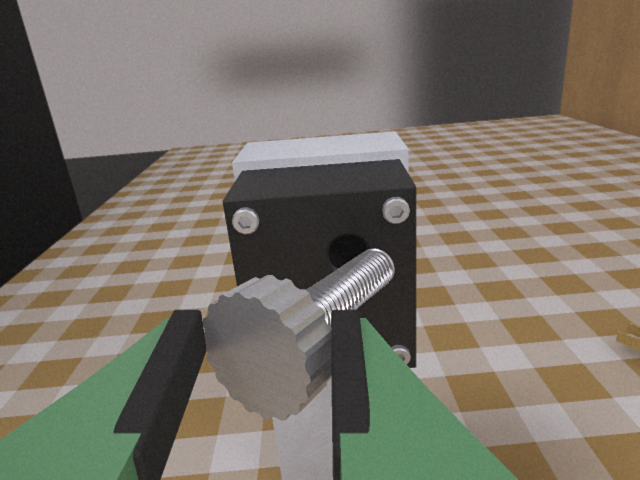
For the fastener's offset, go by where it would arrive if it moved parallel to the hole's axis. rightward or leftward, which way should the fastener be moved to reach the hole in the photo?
leftward
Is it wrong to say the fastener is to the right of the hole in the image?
No
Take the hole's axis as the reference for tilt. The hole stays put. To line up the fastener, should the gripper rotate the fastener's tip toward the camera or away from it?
Rotate the tip 10° toward the camera.
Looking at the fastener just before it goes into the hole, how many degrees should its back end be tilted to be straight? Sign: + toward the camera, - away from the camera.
-10°
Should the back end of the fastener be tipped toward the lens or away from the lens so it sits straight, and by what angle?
Away from the lens, 10°
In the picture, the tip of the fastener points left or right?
right
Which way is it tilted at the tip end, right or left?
right
